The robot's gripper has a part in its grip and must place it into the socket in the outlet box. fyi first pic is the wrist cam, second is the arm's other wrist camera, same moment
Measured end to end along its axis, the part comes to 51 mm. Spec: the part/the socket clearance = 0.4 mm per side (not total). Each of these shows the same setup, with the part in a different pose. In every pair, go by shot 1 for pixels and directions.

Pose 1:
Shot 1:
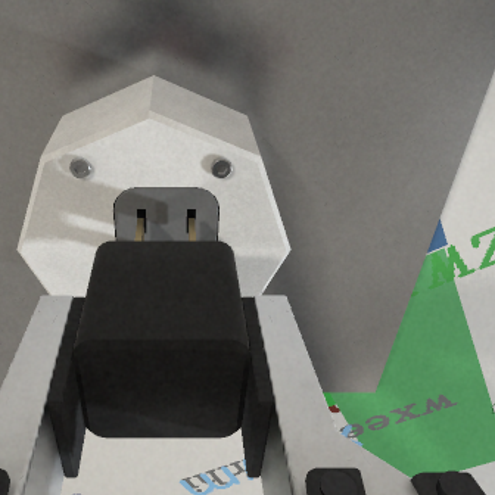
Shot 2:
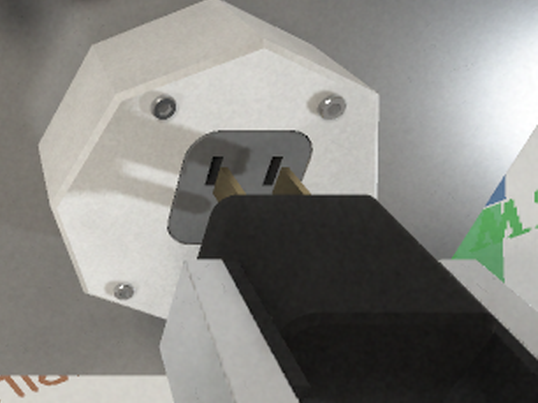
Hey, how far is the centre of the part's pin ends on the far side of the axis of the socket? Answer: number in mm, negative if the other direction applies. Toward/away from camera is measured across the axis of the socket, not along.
0

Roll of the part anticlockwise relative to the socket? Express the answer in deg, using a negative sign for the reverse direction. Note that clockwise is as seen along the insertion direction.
0

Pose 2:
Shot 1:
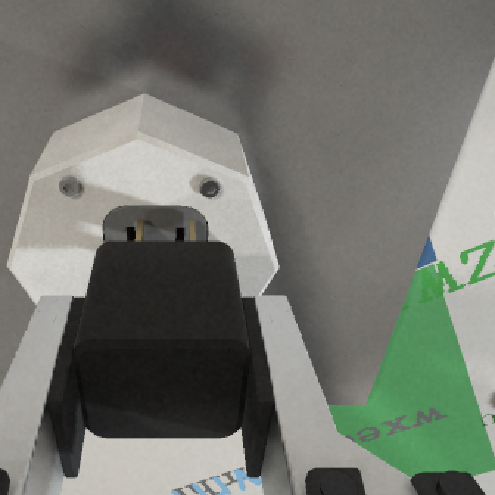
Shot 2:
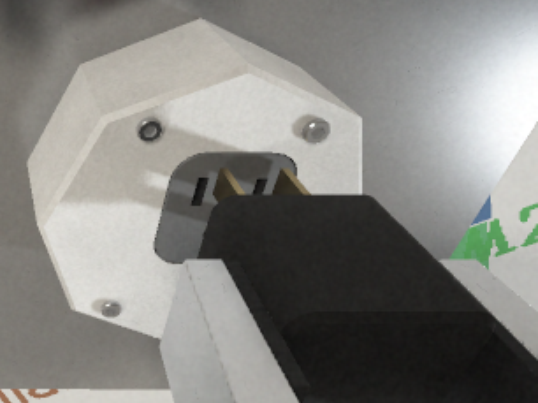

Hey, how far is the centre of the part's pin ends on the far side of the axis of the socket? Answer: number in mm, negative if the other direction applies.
-4

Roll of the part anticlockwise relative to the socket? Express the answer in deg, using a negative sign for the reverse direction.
1

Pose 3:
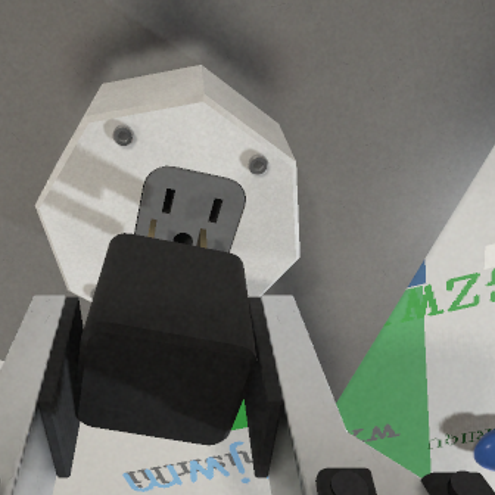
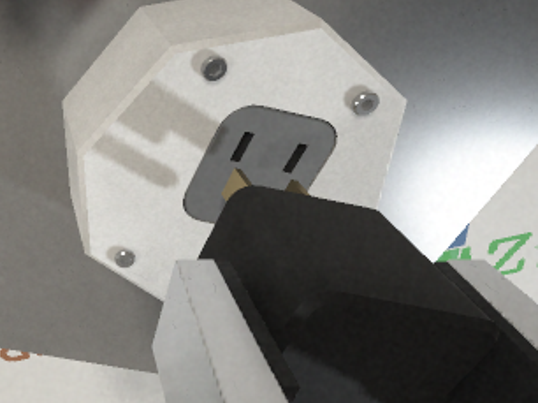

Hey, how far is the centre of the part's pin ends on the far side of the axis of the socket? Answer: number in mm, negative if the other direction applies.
4

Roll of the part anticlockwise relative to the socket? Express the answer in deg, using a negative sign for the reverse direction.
1

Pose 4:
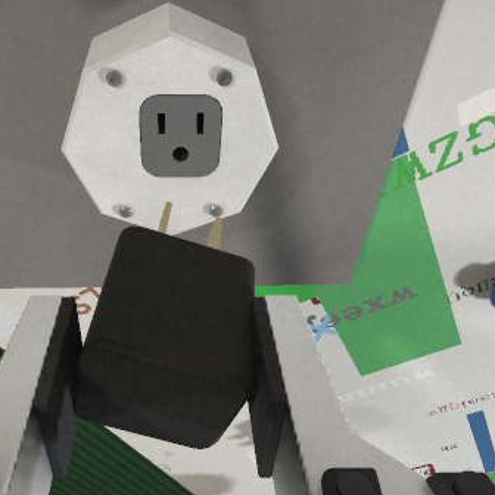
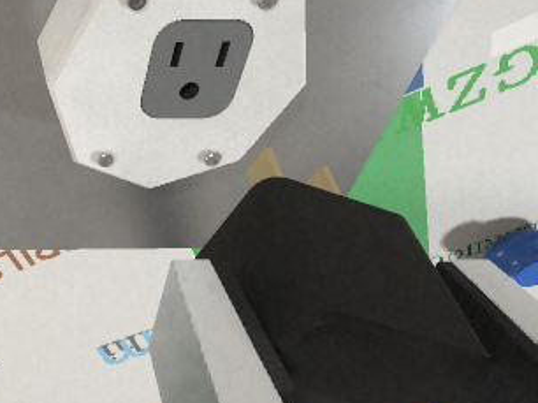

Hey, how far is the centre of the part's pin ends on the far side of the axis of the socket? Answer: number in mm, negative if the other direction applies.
-2

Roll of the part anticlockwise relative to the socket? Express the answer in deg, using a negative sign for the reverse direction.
-16

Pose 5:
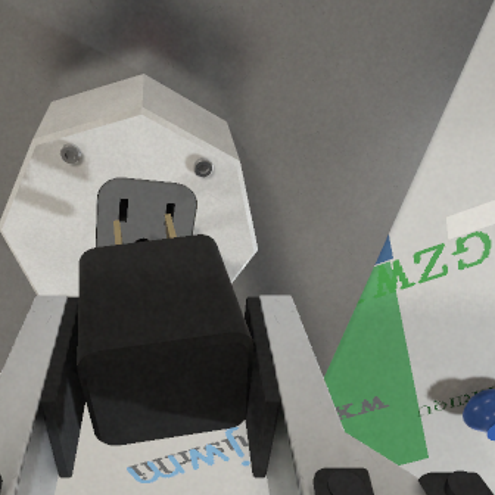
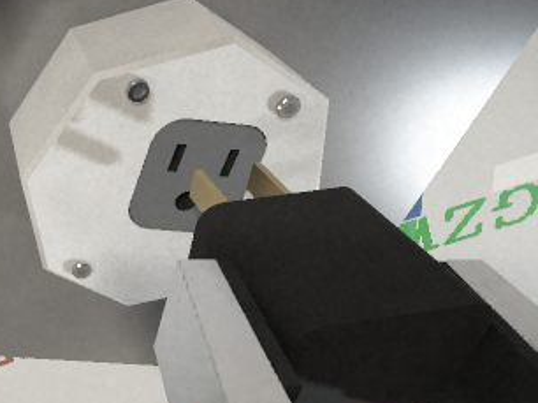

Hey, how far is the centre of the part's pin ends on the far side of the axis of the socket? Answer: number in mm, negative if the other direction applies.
-3

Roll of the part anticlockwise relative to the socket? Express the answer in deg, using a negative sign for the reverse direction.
11

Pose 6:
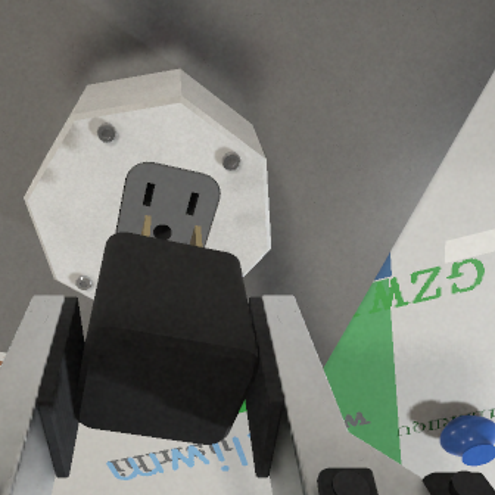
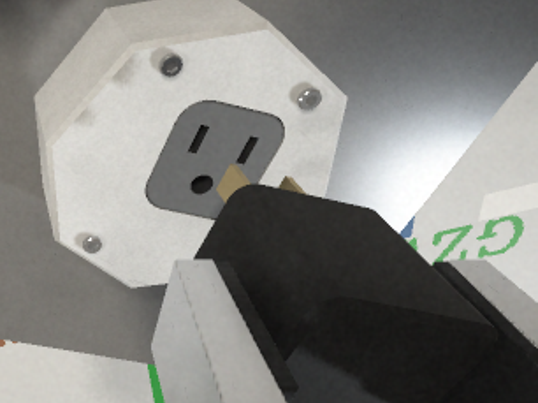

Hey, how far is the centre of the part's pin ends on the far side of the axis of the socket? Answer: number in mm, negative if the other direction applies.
0

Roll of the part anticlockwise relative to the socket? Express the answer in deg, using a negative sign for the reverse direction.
0
